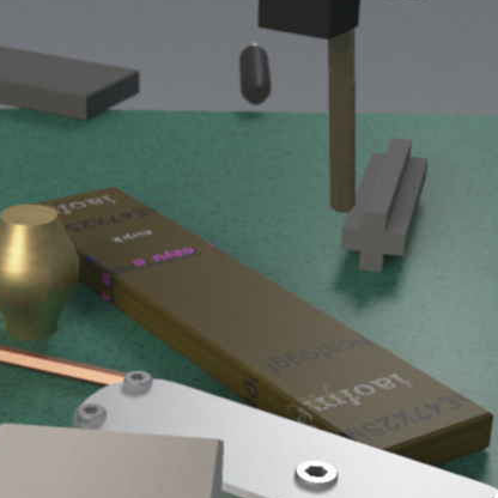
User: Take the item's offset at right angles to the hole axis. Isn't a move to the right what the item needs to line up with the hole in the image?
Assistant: No
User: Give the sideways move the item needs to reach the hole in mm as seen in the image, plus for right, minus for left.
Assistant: -1 mm
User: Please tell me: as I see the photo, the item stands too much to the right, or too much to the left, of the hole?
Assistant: Too much to the right
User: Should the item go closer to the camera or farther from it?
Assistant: Closer
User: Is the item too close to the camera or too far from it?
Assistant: Too far
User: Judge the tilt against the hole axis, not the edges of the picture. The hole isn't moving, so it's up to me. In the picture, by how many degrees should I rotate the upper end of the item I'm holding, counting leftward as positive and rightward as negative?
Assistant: -4°
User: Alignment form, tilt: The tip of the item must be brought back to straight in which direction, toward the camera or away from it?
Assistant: The tip must be brought back 10° toward the camera.
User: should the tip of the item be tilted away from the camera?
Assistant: no
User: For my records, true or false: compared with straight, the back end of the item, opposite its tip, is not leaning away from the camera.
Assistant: True
